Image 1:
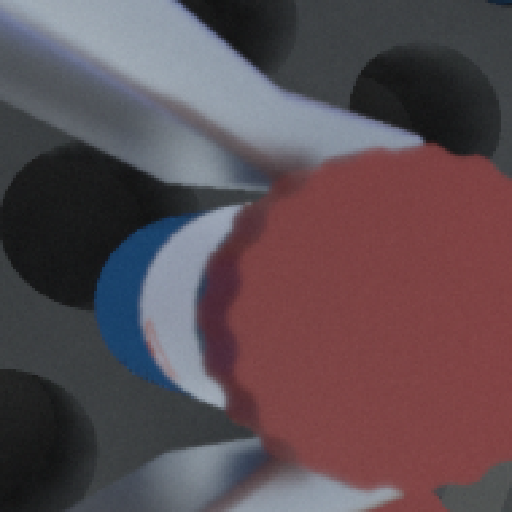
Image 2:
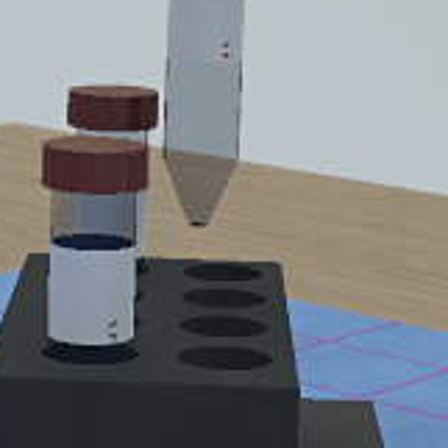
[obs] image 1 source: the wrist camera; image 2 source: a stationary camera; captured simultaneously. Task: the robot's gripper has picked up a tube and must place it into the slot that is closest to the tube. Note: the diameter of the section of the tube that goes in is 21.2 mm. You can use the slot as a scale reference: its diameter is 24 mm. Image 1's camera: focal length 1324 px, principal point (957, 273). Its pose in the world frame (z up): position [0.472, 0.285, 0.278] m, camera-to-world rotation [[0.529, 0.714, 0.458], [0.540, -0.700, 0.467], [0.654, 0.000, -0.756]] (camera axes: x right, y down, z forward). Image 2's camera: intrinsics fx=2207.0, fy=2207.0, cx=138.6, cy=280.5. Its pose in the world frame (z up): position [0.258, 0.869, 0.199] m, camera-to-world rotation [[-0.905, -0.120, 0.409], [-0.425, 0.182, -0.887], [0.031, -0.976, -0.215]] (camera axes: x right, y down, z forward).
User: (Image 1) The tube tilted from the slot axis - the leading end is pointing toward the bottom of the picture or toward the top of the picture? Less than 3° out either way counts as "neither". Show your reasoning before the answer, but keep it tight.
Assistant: Leading end at (167, 300)
50 mm back along its center line: (268, 307)
If it were straight, that would be at (268, 307)
The difference has a component of 0.0 px toward the top of the picture
At about 9.9 px/mm, that's 0.0 / 9.9 = 0.0 mm
Its back end leans asin(0.0 / 50) = 0° that way
Final answer: neither
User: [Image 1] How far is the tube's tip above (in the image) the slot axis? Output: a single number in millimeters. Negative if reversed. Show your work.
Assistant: Leading end at (167, 300), slot at (104, 225)
Gap along the axis ≈ 19.1 mm
Pushed straight in, it lands at (140, 298)
Its miss has a component of 72.9 px toward the bottom of the picture
Scale that way ≈ 7.17 px/mm
Offset = 72.9 / 7.17 = 10.2 mm
Final answer: -10.2
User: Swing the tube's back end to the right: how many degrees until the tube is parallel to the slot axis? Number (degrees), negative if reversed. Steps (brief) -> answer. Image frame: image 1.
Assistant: Leading end at (167, 300)
50 mm back along its center line: (268, 307)
If it were straight, that would be at (268, 307)
The difference has a component of 0.0 px to the left
At about 10.86 px/mm, that's 0.0 / 10.86 = 0.0 mm
Its back end leans asin(0.0 / 50) = 0° that way
Final answer: 0
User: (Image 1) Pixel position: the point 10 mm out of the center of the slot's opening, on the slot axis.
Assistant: (117, 223)
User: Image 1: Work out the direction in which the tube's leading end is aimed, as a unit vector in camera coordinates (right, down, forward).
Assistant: [-0.65, 0.00, 0.76]
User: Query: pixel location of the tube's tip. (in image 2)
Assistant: (198, 224)
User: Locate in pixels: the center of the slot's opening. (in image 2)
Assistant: (223, 298)
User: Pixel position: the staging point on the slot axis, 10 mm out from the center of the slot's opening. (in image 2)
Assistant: (224, 263)
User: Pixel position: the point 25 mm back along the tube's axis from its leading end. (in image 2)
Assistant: (201, 137)
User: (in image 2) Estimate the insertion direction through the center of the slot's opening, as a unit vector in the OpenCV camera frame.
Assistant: [-0.03, 0.98, 0.22]
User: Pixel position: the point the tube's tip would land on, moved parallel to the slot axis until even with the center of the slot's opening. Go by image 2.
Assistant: (195, 291)
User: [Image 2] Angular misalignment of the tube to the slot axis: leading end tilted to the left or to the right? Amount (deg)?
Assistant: 0°
